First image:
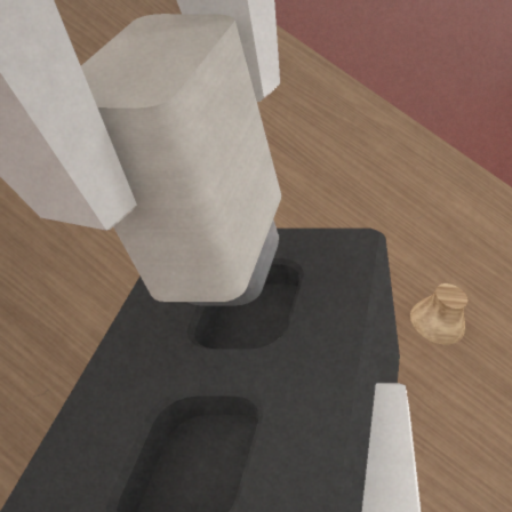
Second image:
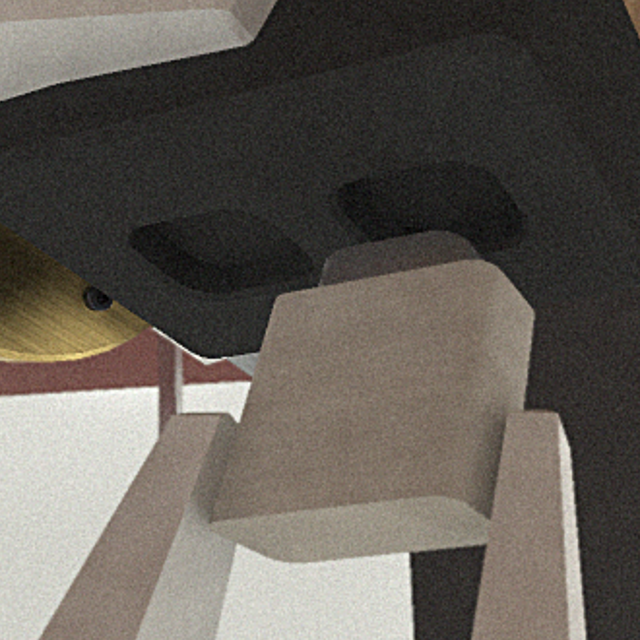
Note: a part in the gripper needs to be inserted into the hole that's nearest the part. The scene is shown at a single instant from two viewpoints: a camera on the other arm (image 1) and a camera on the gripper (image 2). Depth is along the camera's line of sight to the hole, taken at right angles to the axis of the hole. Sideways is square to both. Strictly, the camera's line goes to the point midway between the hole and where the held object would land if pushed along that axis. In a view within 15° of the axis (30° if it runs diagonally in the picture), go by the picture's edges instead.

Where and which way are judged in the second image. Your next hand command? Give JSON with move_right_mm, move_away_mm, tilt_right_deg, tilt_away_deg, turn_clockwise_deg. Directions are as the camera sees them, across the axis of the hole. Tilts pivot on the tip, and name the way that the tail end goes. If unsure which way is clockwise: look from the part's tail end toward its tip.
{"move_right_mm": 0.6, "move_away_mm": -0.5, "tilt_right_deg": 0, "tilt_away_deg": 0, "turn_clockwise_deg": 0}
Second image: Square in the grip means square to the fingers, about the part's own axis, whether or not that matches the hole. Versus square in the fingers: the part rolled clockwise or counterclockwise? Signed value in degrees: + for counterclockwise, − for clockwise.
15
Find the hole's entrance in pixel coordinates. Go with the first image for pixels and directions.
(248, 299)
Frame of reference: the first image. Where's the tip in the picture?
(233, 267)
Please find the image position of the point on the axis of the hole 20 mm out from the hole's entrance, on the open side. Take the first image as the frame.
(214, 212)
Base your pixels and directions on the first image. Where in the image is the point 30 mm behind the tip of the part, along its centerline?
(169, 101)
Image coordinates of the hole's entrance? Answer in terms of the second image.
(430, 217)
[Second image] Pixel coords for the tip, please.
(414, 269)
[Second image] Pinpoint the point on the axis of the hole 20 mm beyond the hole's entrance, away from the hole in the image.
(404, 341)
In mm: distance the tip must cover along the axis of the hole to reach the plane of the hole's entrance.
8.7 mm
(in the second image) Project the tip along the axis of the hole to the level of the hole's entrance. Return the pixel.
(425, 218)
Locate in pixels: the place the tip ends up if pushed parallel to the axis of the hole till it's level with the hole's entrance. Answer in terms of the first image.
(247, 302)
